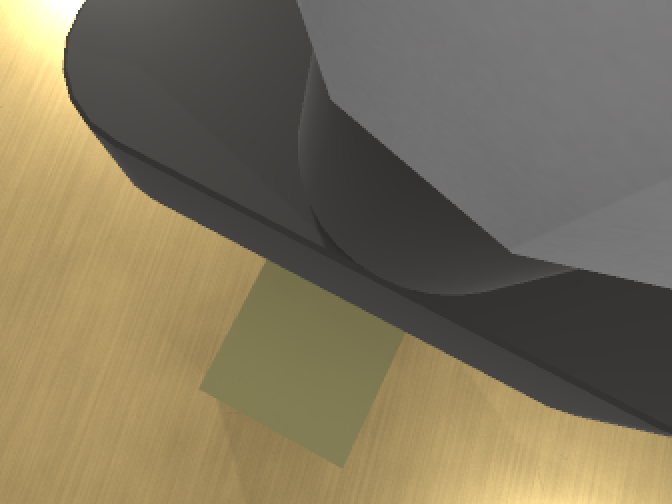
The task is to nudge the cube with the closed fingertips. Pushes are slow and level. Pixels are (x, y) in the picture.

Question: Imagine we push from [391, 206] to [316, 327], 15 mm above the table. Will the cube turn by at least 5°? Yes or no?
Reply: No
